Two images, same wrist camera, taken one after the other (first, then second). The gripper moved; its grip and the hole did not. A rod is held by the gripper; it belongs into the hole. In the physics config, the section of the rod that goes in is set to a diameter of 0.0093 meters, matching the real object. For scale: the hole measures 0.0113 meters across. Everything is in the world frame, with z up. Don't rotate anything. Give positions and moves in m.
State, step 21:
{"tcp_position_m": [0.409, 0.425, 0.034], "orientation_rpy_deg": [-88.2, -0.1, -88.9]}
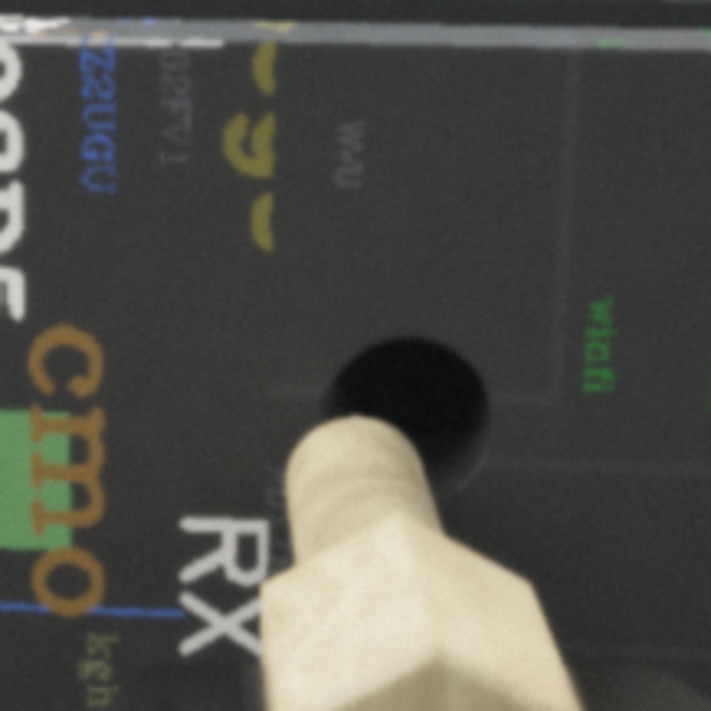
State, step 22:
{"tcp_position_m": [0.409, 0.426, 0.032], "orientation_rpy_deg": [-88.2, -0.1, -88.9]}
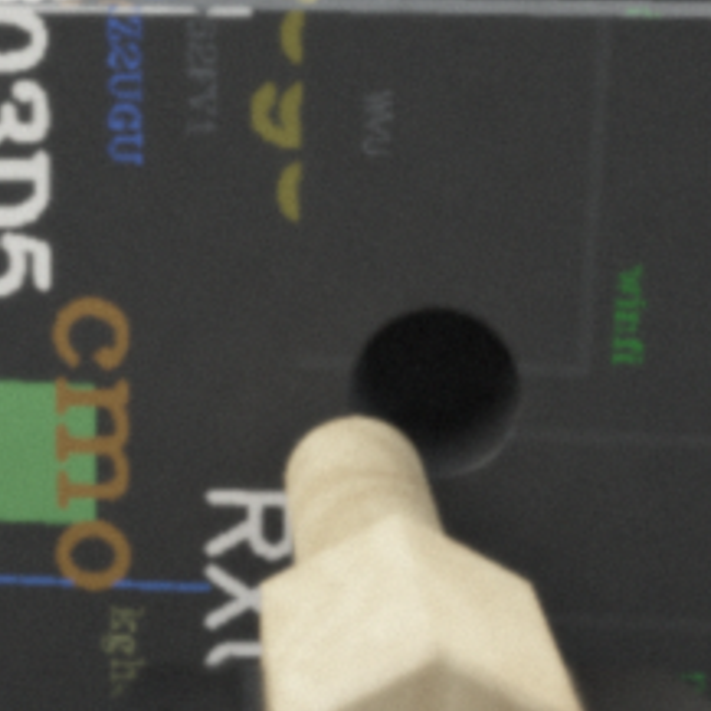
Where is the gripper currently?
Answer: [0.409, 0.426, 0.032]
